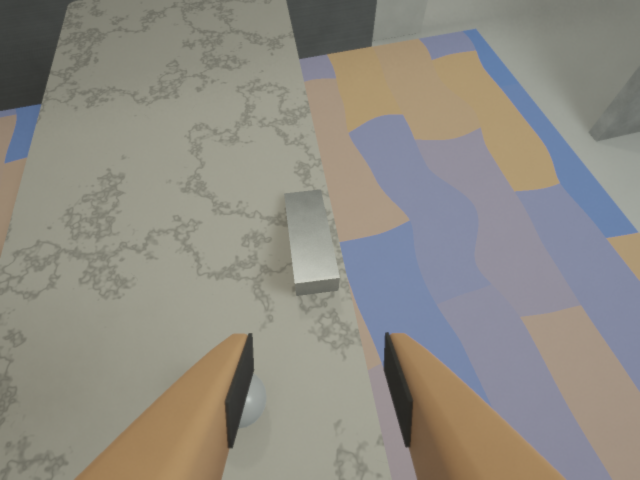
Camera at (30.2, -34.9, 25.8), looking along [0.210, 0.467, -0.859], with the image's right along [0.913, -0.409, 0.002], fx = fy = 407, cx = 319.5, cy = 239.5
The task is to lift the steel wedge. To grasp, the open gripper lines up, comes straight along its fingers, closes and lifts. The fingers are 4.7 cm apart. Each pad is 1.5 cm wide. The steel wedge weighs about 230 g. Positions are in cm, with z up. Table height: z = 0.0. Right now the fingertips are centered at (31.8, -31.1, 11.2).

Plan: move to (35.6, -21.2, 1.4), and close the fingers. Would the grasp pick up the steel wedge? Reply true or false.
true
